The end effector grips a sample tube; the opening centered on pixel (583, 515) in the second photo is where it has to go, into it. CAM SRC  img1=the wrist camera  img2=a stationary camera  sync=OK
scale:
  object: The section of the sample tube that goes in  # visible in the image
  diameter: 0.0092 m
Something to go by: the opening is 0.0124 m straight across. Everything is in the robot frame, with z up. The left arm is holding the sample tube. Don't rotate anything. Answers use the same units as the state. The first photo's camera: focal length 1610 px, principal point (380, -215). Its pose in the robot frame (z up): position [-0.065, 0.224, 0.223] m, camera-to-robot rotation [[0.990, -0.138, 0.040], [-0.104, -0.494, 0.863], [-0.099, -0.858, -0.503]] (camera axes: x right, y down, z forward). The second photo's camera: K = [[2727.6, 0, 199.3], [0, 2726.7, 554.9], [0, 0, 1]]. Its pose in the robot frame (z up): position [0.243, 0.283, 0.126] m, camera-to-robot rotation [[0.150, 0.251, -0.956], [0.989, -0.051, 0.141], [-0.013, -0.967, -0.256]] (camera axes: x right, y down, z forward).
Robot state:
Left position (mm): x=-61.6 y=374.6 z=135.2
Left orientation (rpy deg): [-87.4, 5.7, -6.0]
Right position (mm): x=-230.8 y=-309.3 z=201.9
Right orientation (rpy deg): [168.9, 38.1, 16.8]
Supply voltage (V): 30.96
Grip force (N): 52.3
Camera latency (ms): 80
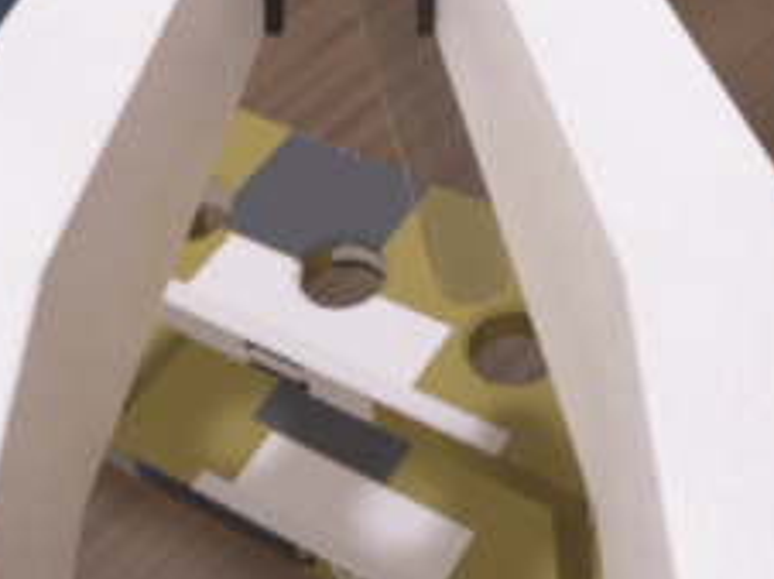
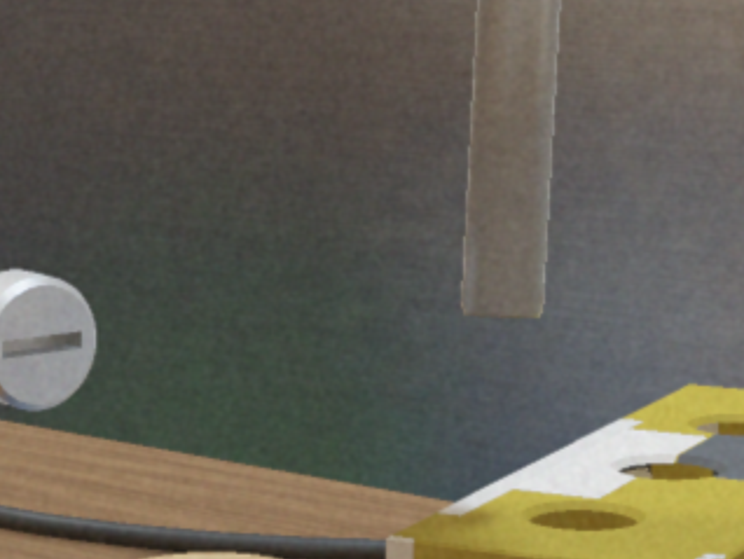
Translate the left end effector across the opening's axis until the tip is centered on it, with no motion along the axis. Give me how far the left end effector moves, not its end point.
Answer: x=4.9 y=8.7 z=0.0

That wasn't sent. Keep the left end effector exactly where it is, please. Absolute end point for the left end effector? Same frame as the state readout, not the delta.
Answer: x=-61.6 y=374.6 z=135.2

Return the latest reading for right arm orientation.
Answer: [168.9, 38.1, 16.8]
